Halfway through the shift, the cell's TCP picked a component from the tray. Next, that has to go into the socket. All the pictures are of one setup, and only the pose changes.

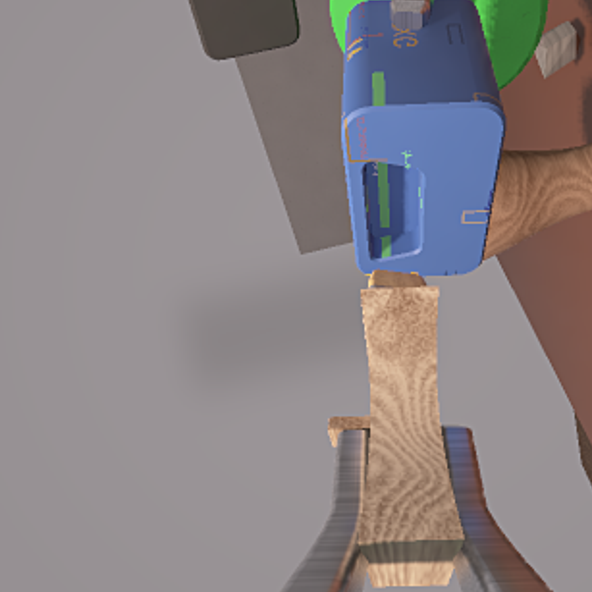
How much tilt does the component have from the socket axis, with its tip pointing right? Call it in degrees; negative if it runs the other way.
0.0
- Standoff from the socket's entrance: 27.7 mm

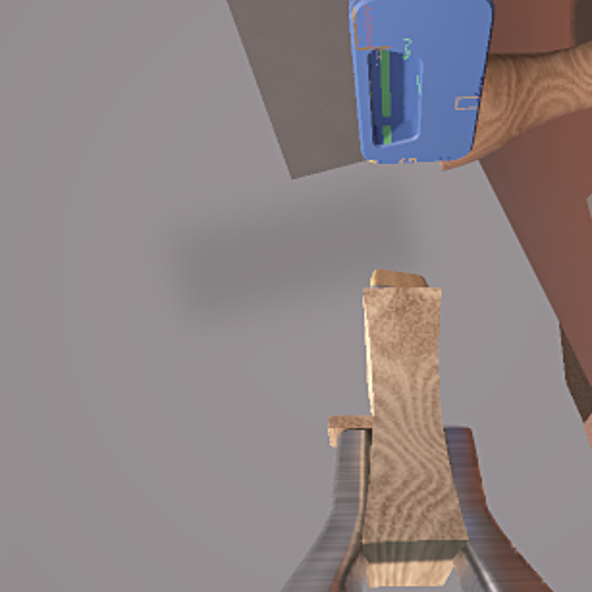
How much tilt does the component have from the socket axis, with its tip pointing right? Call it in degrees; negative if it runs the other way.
+0.7
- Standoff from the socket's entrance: 64.9 mm

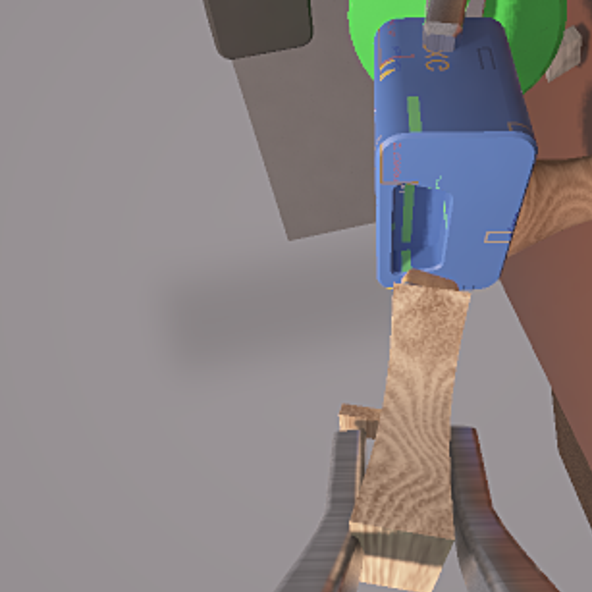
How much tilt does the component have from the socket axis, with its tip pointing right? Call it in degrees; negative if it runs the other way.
+9.5
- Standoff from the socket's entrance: 26.0 mm
